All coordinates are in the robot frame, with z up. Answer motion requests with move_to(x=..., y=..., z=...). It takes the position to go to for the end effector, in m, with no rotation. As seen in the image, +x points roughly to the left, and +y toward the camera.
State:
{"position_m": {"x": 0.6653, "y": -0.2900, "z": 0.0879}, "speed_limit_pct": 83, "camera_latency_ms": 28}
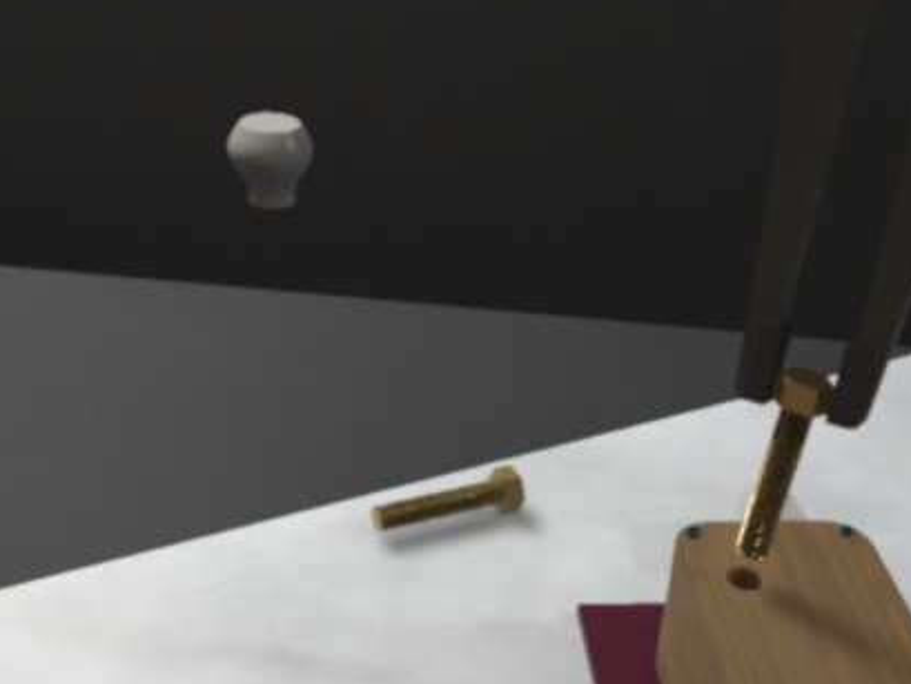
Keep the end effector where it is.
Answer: move_to(x=0.6653, y=-0.2900, z=0.0879)
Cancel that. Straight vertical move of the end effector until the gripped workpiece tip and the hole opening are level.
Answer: move_to(x=0.6653, y=-0.2900, z=0.0802)
